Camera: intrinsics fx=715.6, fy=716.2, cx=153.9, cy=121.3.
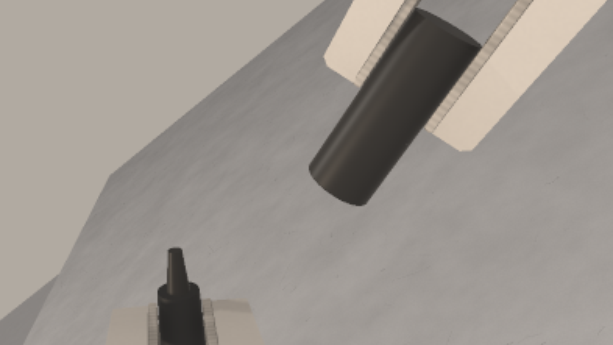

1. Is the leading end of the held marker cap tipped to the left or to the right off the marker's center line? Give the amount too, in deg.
32° left
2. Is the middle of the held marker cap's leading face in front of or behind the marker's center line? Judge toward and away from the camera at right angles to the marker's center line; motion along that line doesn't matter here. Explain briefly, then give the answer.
Leading end at (337, 184), marker at (174, 250)
Gap along the axis ≈ 9.8 mm
Pushed straight on, it lands at (338, 232)
Its miss has a component of 12.1 px away from the viewer
Scale that way ≈ 2.04 px/mm
Offset = 12.1 / 2.04 = 5.9 mm
Answer: Behind
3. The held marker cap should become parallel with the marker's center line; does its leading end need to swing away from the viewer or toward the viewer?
Toward
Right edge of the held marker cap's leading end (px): (366, 198)
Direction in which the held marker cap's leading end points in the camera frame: [-0.44, 0.80, 0.41]
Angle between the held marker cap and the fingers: 10°
